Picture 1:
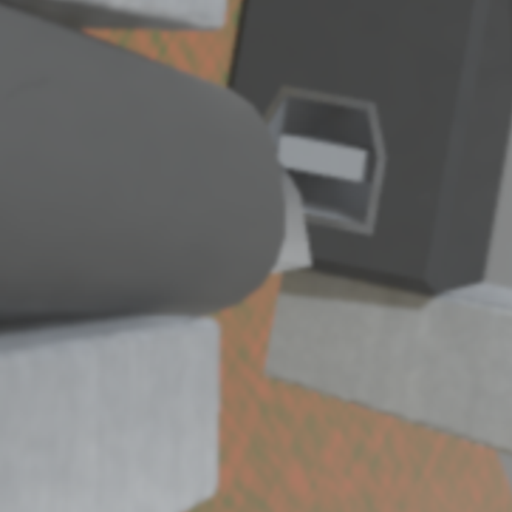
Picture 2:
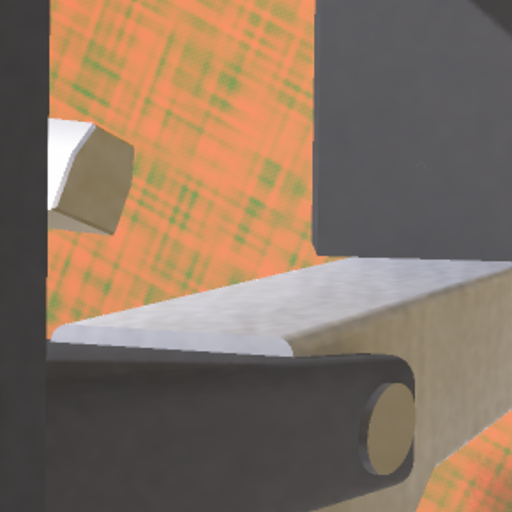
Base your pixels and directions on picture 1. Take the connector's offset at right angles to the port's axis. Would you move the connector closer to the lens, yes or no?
No
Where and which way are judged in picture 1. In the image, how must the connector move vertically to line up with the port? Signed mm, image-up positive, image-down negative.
+3.9 mm
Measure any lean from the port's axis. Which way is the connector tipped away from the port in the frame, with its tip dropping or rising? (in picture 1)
dropping
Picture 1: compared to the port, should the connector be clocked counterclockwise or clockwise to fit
clockwise
